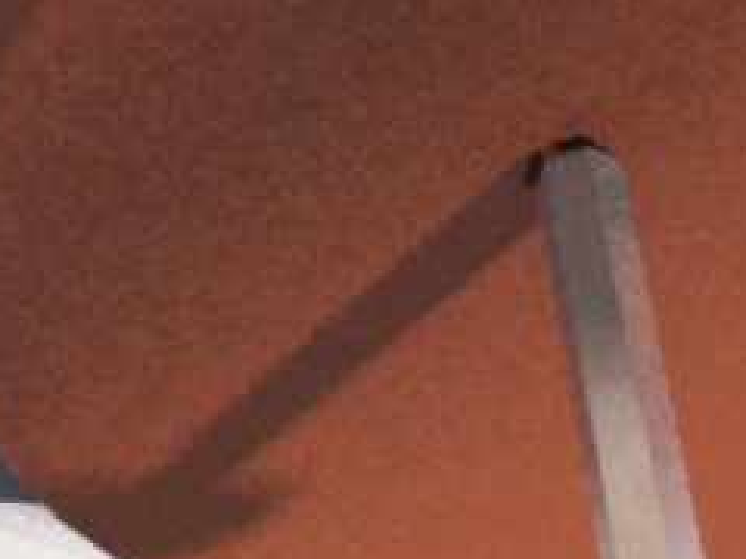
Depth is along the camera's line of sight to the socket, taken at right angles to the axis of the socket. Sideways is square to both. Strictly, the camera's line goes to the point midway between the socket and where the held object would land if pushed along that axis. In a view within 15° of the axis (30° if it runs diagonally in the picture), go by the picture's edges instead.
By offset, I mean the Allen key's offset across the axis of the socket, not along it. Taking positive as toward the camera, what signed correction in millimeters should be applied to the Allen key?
-1.0 mm
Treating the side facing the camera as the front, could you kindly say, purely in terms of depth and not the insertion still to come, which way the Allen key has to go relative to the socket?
Toward the back
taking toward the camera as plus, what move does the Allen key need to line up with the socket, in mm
-1.0 mm
